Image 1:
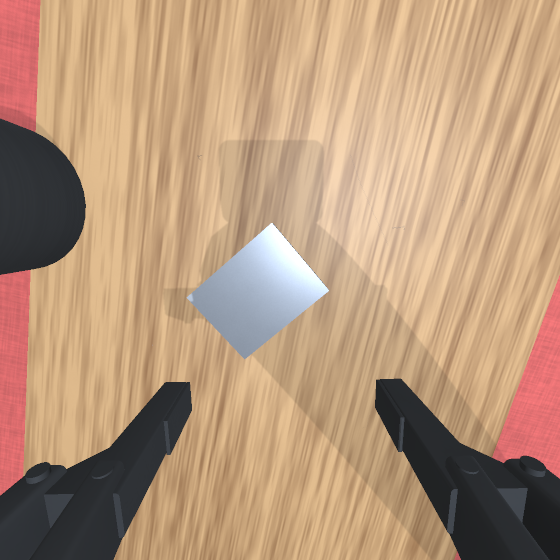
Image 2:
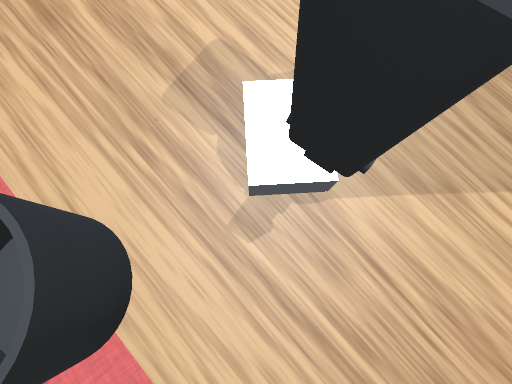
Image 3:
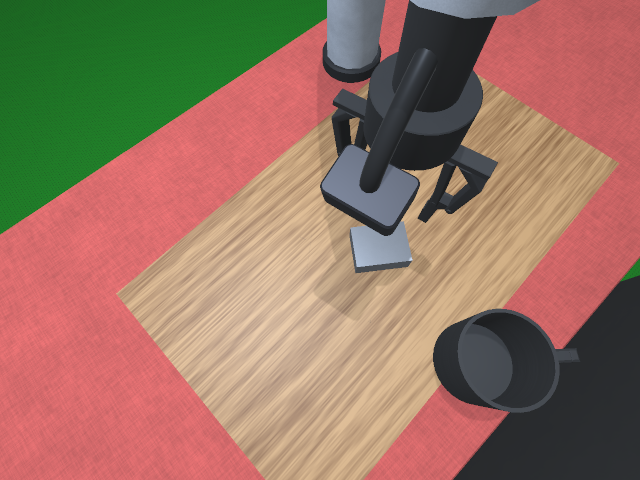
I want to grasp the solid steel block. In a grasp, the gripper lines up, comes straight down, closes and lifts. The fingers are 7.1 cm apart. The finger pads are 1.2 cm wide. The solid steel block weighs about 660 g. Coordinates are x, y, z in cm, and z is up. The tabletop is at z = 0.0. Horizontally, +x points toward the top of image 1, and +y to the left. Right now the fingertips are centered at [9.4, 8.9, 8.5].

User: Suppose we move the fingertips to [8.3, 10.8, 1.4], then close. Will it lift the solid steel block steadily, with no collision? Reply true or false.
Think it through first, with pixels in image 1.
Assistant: Open fingertips: [196, 346] and [308, 344]
Their height above the table: 1.4 cm
Way in: clear.
The fingers overlap it by 1.2 cm from their tips.
They meet a corner or a slope.
That's too steep for friction to hold.
Answer: false

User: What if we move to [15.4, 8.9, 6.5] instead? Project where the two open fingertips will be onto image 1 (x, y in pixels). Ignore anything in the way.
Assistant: [198, 237] and [368, 234]

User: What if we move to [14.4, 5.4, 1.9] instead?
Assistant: [280, 252] and [403, 249]

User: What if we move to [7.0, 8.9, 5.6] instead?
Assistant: [211, 405] and [353, 403]

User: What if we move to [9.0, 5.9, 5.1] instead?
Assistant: [269, 363] and [411, 361]
